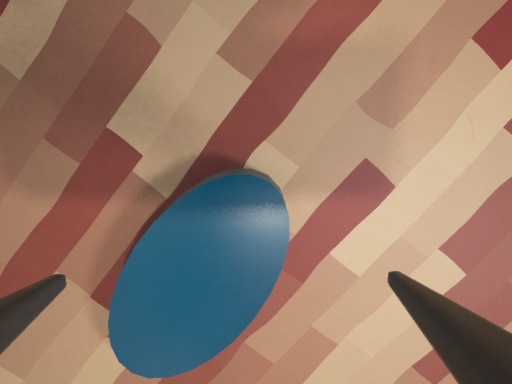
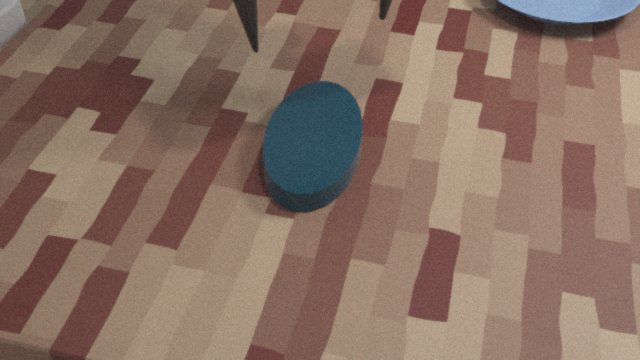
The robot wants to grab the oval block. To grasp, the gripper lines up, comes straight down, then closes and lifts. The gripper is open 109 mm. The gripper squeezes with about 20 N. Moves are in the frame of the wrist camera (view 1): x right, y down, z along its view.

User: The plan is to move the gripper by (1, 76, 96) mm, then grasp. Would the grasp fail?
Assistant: Yes

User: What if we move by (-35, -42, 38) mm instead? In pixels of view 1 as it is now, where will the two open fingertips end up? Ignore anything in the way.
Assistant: (38, 166) and (276, 164)

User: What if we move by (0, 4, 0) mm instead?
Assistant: (66, 292) and (387, 289)
